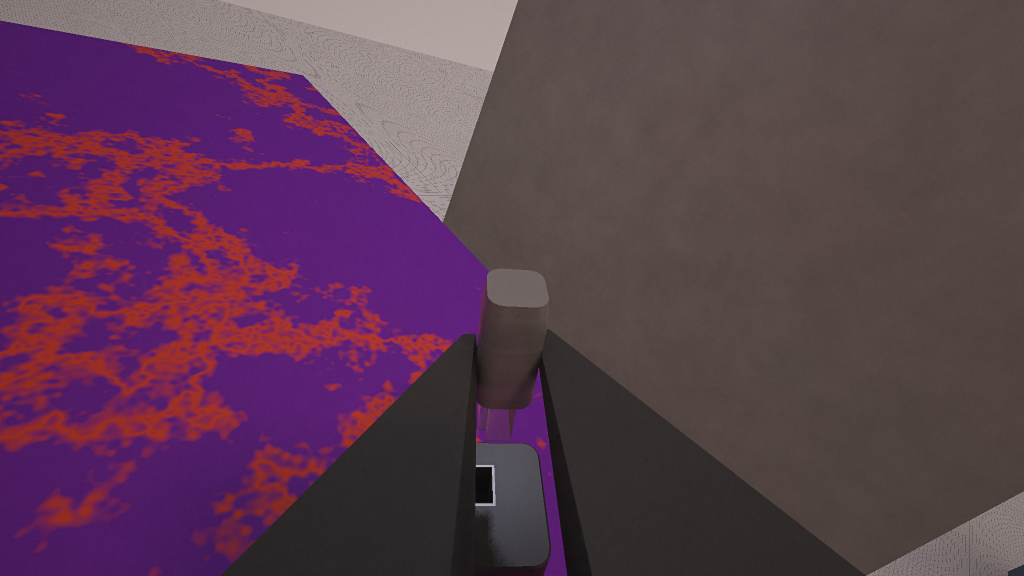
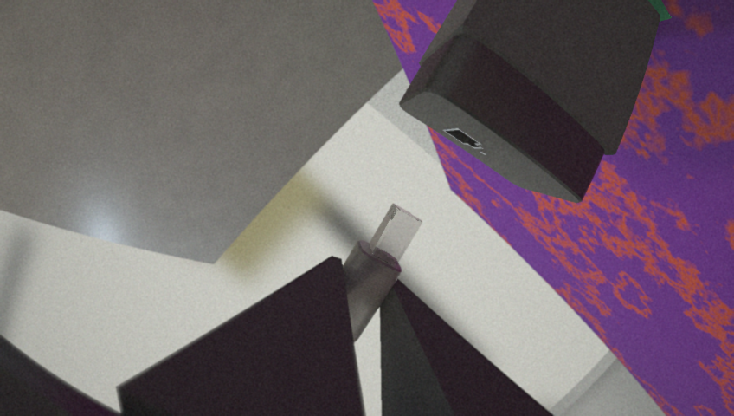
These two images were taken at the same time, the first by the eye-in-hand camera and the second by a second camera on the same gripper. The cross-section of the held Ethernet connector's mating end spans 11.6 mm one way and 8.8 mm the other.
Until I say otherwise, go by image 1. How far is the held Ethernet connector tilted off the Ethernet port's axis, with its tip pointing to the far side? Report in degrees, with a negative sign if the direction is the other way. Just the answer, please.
0.0
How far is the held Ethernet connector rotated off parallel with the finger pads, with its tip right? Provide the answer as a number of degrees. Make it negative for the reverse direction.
-8.5
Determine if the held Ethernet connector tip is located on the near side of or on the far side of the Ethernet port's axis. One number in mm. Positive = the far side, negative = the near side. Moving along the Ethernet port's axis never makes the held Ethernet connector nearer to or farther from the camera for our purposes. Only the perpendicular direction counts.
2.8
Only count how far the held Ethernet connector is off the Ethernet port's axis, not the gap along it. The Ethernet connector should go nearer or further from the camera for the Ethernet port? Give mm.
Nearer, 2.8 mm.
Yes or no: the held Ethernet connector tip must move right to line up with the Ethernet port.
No
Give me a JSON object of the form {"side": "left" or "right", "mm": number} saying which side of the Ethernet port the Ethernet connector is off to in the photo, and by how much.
{"side": "right", "mm": 2.2}
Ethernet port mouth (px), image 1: (481, 484)
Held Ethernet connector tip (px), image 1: (497, 423)
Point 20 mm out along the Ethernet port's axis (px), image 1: (486, 446)
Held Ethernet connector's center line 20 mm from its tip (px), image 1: (504, 373)
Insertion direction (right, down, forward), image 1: [-0.11, 0.80, 0.58]
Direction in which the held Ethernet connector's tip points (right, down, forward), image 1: [-0.11, 0.80, 0.58]
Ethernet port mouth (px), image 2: (461, 136)
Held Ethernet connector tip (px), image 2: (405, 211)
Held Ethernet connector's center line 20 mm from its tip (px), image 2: (371, 267)
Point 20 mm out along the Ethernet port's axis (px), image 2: (427, 195)
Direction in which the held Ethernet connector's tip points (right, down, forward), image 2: [0.50, -0.86, -0.11]
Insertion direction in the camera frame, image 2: [0.50, -0.86, -0.11]
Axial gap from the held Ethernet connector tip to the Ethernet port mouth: 27.3 mm
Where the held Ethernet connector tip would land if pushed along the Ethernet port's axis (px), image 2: (451, 132)
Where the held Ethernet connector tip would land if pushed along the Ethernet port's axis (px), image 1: (489, 477)
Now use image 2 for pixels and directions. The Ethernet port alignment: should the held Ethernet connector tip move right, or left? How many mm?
3.2 mm right
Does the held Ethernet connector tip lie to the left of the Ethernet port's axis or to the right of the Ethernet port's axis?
Left
